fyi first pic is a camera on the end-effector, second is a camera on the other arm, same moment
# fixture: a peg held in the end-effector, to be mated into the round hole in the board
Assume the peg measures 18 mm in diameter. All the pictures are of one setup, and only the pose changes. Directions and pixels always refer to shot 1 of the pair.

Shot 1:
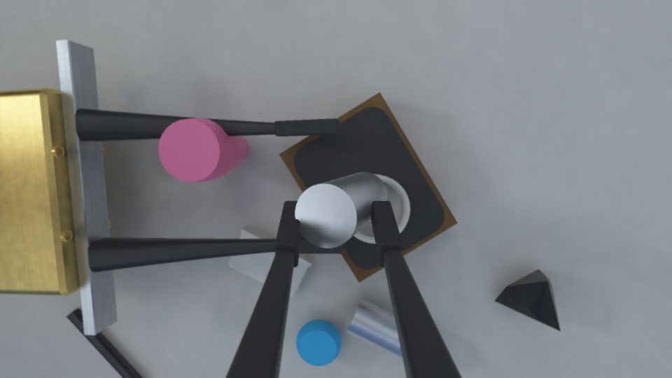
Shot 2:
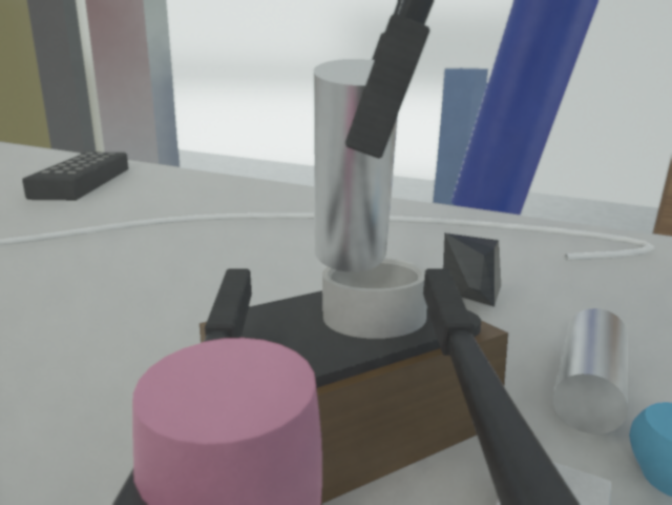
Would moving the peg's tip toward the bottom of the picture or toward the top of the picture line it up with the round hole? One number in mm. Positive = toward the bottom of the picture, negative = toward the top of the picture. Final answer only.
6.3
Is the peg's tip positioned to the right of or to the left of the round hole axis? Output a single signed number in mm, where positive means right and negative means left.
-5.4
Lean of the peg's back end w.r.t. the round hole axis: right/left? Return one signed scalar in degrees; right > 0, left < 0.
-19
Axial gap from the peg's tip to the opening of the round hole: 7.8 mm

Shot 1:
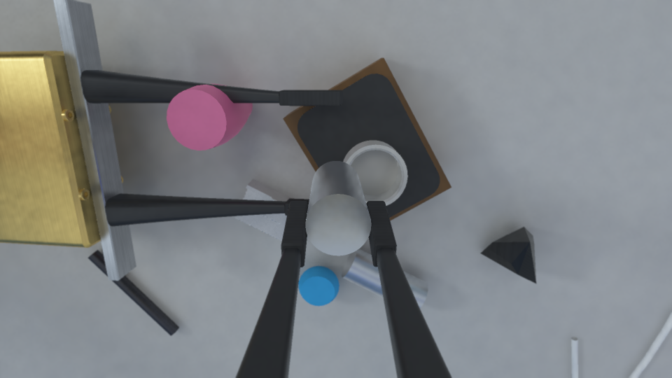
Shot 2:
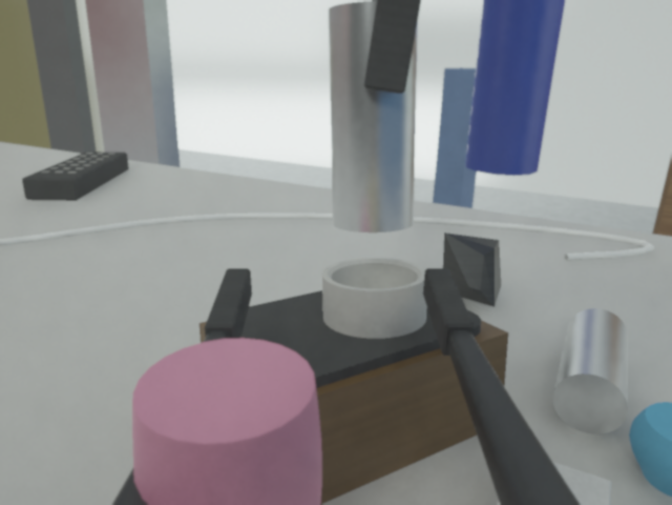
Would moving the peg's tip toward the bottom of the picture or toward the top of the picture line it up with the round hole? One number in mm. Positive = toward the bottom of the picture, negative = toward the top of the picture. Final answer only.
1.6
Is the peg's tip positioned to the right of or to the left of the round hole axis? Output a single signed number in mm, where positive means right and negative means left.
-16.8
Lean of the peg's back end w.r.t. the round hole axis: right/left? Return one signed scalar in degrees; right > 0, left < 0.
0
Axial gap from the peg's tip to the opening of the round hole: 17.3 mm

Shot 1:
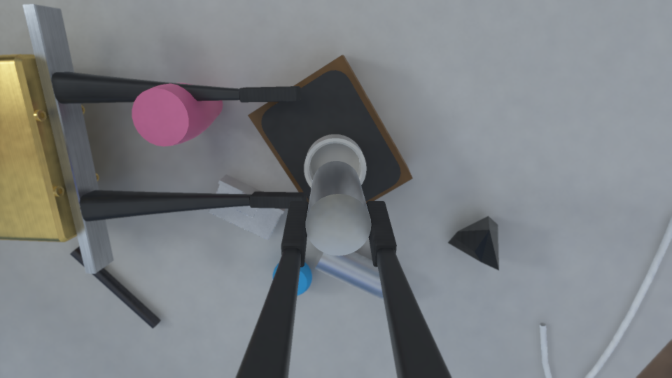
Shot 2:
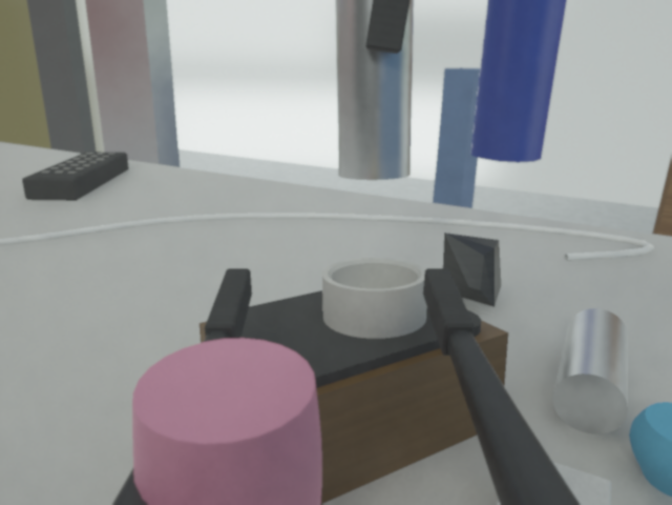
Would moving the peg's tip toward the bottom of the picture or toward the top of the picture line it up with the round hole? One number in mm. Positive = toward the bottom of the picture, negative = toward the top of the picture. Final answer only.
0.0
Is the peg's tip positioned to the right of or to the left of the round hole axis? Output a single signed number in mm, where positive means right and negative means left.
0.0
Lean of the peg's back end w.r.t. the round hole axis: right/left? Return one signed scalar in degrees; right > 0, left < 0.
0
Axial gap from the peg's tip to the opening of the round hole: 25.7 mm

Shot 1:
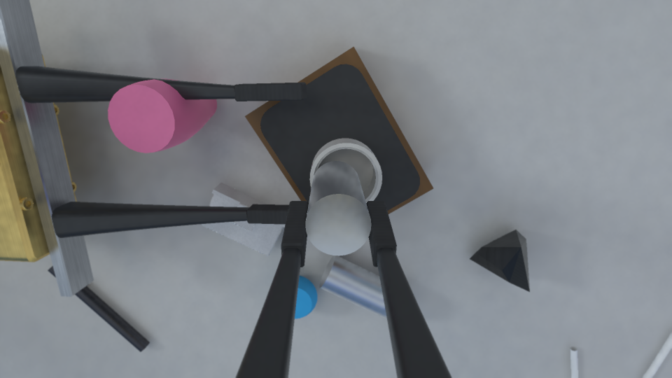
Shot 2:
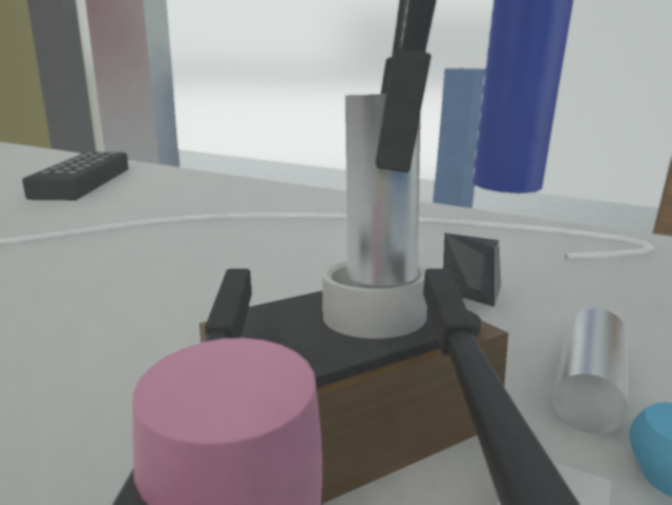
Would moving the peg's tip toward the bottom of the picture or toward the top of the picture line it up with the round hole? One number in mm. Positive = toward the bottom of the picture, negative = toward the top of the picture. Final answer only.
-1.8
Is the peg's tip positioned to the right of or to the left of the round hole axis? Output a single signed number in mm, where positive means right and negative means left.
-3.8
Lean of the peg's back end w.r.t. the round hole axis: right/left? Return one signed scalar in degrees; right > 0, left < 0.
0
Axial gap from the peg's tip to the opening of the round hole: 1.0 mm

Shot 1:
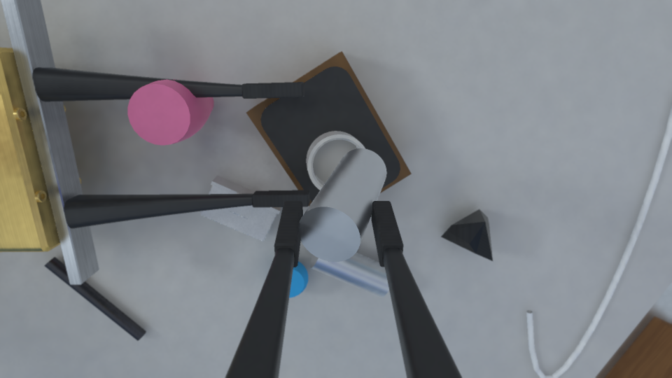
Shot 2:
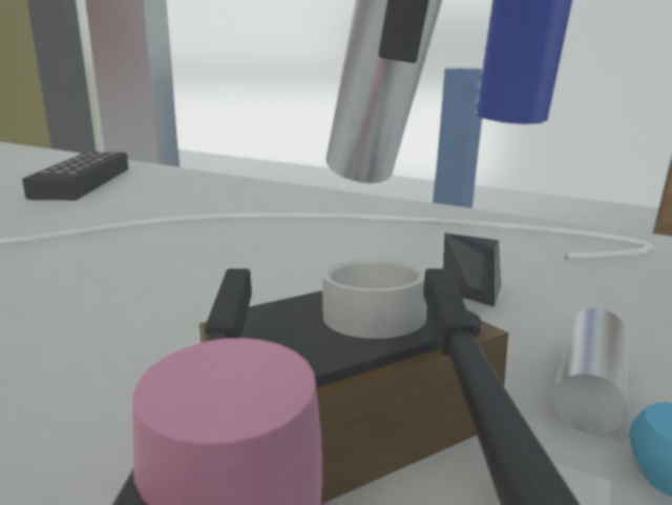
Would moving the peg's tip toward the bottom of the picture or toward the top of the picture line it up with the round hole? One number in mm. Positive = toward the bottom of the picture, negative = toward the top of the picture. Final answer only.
3.6
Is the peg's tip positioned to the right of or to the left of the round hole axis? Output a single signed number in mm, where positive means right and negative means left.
5.2
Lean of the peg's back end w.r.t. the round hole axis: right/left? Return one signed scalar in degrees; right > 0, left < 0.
-22
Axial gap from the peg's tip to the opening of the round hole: 27.8 mm
